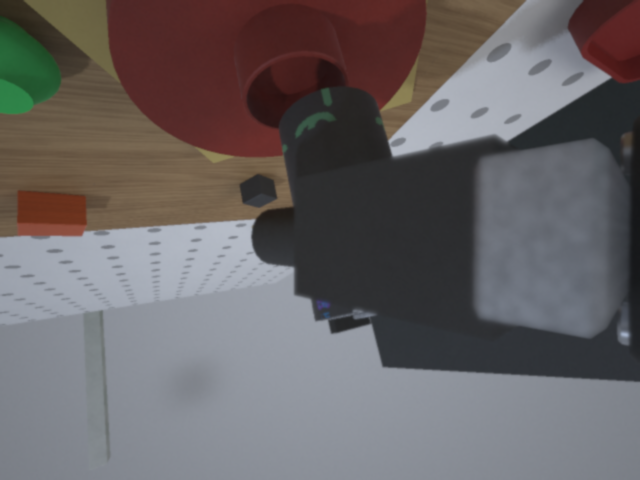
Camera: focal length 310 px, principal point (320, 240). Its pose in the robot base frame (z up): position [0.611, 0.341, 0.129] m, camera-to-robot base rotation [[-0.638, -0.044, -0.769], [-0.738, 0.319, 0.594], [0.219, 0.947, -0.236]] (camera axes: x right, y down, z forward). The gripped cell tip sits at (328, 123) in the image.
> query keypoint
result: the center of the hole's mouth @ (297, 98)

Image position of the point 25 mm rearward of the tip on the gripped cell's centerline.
(345, 192)

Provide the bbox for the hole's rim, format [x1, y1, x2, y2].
[246, 56, 345, 128]

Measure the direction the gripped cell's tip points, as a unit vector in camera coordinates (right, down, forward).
[-0.20, -0.95, 0.25]

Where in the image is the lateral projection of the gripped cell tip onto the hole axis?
(304, 128)

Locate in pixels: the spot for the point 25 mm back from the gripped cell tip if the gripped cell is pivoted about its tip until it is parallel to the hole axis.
(346, 192)

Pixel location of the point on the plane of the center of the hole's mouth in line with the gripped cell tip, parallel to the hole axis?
(320, 93)

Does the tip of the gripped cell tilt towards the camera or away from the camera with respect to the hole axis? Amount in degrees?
1.1° away

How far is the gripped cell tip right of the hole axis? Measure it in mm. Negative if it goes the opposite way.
+8.0

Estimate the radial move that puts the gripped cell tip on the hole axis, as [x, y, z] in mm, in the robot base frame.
[5.2, 6.2, 0.0]

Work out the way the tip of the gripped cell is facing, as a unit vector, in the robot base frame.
[-0.03, -0.01, -1.00]

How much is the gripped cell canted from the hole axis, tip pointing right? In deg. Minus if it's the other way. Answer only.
+1.2

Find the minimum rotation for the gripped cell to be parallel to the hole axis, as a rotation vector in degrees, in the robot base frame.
[0, -2, 0]

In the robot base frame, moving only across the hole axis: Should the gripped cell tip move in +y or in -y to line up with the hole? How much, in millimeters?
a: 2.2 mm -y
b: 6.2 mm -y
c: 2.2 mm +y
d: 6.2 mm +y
d
